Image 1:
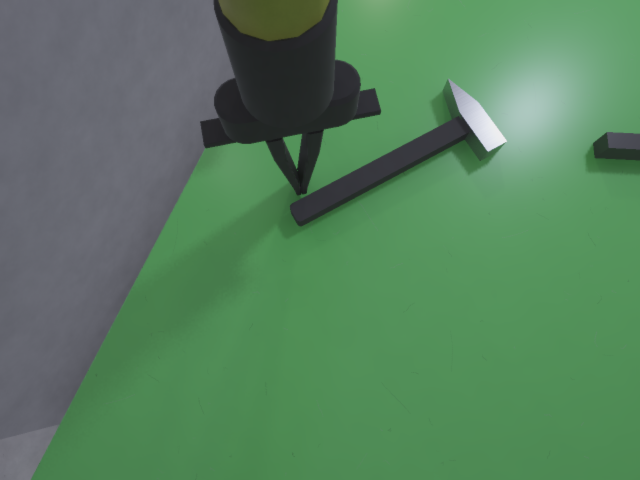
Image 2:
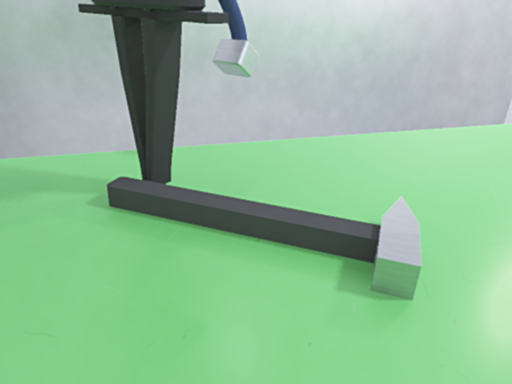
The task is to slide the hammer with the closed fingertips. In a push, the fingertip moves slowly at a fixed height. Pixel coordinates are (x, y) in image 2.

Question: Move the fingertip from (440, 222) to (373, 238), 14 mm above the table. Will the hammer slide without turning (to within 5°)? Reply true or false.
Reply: true
